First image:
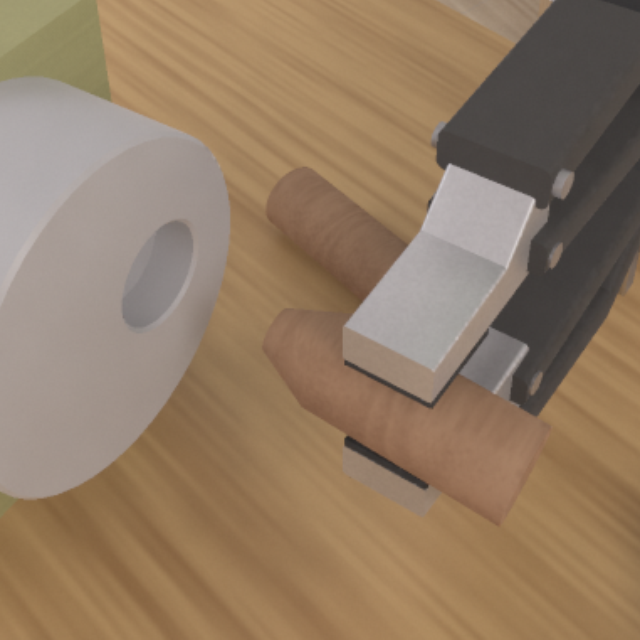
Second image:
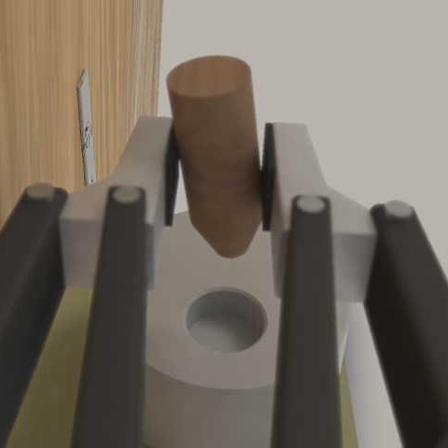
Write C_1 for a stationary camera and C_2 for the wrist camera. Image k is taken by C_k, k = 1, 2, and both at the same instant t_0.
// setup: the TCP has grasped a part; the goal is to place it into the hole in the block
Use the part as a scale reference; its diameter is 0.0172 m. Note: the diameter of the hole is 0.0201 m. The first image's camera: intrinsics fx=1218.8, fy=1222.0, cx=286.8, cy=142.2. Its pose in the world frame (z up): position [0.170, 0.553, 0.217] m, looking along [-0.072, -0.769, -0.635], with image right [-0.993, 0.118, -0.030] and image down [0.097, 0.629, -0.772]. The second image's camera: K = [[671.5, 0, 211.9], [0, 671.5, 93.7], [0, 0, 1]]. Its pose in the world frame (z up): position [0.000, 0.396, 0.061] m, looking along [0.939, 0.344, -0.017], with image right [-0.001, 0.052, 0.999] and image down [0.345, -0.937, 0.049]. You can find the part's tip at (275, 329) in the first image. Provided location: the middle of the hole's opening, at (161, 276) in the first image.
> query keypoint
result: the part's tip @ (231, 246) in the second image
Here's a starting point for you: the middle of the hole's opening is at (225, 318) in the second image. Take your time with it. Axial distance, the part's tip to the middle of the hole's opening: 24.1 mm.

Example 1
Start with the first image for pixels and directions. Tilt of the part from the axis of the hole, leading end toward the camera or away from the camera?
Toward
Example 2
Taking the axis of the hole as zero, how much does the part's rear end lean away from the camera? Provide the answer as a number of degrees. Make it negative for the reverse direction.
+8
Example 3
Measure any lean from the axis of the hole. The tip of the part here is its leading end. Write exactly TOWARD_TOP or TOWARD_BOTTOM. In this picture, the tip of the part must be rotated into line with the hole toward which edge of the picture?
TOWARD_BOTTOM
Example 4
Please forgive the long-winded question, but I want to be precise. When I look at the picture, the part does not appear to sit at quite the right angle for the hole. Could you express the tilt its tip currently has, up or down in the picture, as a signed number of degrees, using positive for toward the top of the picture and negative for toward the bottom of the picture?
+4°
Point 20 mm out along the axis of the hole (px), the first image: (255, 321)
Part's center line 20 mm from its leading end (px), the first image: (379, 390)
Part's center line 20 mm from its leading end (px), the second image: (222, 178)
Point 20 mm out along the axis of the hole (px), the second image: (228, 259)
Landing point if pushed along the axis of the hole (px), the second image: (227, 318)
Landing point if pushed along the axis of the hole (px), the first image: (161, 274)
